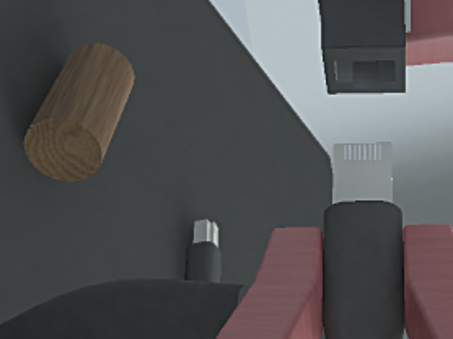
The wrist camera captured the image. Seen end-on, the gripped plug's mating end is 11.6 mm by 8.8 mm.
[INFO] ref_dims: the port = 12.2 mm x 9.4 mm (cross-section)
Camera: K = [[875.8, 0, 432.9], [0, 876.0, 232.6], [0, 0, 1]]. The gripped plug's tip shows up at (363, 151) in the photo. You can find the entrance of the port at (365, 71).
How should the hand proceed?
Shift the gripped plug 1 mm to the right and 7 mm nearer to the camera. Then slide it straight in.
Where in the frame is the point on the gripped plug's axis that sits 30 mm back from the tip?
(363, 287)
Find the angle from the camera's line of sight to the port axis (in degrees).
53°
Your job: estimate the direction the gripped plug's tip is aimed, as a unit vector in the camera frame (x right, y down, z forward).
[-0.04, -0.90, 0.44]
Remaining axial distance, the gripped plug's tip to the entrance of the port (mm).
14 mm
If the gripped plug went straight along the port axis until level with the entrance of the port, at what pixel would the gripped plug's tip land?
(362, 92)
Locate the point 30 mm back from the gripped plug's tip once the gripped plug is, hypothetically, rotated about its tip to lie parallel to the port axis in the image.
(364, 287)
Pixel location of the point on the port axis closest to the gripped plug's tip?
(365, 131)
